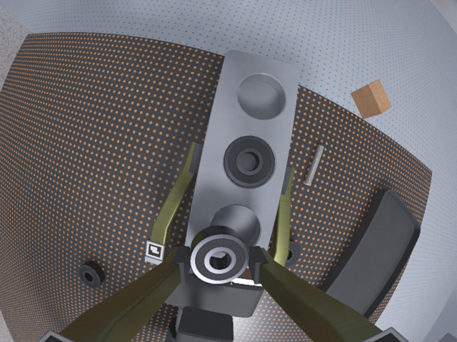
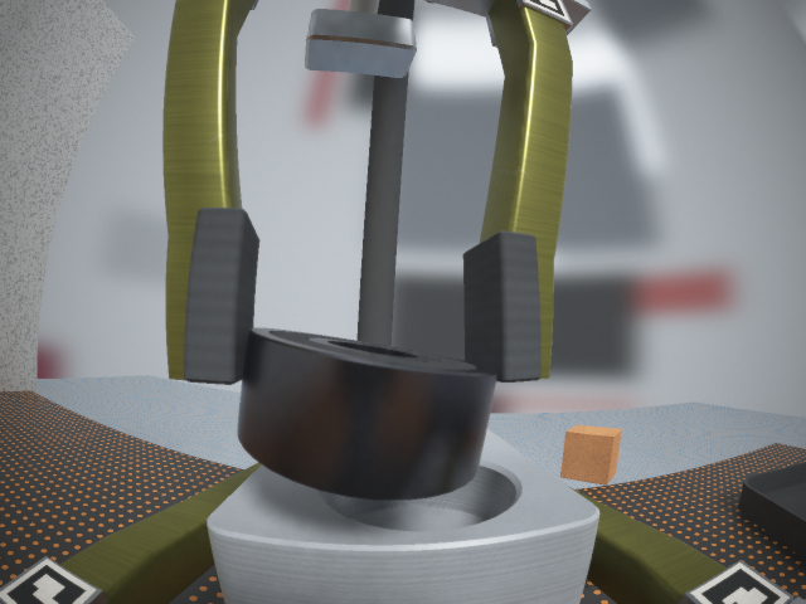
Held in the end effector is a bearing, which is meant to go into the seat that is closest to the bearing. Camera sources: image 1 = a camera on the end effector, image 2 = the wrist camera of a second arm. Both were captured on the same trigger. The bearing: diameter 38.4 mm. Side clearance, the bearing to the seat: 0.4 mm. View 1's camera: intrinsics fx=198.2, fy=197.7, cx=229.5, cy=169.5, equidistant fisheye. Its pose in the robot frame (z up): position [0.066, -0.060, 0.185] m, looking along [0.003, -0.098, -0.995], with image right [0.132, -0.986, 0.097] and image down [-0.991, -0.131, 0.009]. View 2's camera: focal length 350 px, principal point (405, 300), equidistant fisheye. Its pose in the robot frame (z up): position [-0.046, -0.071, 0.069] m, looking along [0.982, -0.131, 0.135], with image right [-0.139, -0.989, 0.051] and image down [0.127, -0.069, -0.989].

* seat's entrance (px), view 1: (235, 230)
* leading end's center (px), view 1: (217, 250)
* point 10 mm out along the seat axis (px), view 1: (236, 234)
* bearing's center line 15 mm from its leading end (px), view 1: (220, 260)
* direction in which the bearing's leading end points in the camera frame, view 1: [-0.19, -0.08, 0.98]
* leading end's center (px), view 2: (358, 442)
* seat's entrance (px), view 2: (419, 482)
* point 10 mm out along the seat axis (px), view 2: (420, 437)
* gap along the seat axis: 12.6 mm
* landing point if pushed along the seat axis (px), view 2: (360, 511)
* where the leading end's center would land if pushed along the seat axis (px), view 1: (217, 243)
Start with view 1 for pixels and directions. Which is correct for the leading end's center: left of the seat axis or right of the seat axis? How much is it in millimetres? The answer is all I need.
left, 14.7 mm
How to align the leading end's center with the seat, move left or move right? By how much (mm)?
right, 14.7 mm
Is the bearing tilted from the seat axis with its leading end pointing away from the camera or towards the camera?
towards
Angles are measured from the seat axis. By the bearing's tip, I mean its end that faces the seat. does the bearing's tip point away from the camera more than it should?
no
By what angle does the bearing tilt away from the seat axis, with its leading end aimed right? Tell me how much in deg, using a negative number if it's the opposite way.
-8
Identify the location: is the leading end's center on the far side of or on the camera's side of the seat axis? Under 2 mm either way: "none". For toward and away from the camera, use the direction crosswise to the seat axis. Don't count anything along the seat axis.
far side
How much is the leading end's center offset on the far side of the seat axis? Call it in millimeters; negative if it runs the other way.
+9.3
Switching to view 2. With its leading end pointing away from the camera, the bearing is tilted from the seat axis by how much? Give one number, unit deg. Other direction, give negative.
+3
